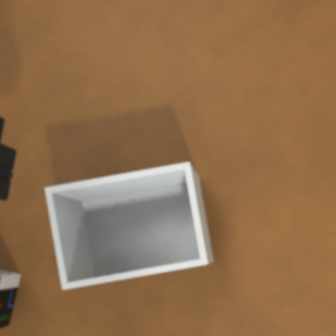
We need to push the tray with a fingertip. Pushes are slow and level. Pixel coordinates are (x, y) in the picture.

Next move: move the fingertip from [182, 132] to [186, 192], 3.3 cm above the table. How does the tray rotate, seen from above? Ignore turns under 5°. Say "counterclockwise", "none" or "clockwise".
clockwise
